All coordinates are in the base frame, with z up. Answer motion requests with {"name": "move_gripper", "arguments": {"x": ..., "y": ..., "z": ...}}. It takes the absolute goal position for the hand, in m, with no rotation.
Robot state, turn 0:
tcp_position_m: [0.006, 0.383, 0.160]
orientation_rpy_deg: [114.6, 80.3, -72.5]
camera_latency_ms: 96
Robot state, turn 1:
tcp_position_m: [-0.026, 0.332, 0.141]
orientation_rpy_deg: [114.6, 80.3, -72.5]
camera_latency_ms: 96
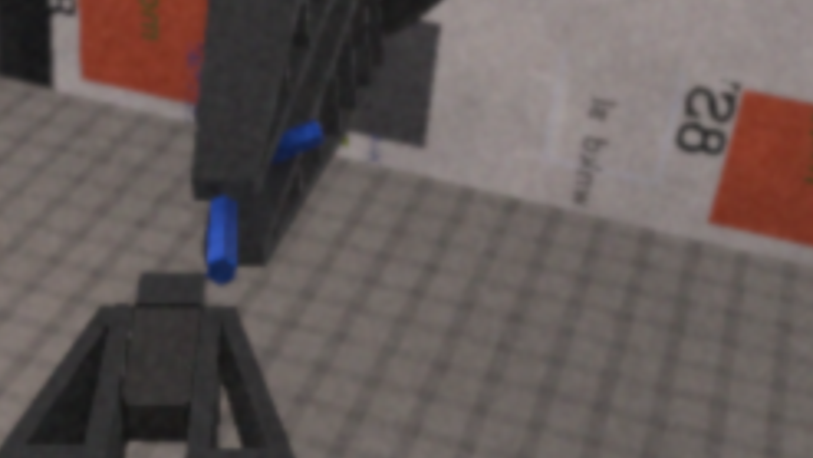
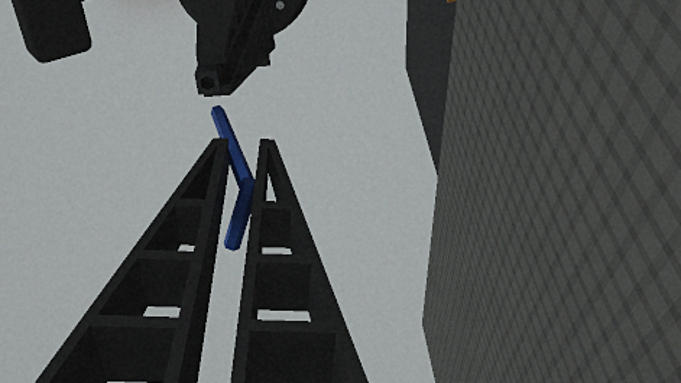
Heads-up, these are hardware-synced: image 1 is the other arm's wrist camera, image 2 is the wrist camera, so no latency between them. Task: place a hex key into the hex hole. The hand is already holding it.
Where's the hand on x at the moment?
-0.026 m

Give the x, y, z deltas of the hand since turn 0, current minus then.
[-0.032, -0.051, -0.019]

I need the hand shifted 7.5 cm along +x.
{"name": "move_gripper", "arguments": {"x": 0.049, "y": 0.332, "z": 0.141}}
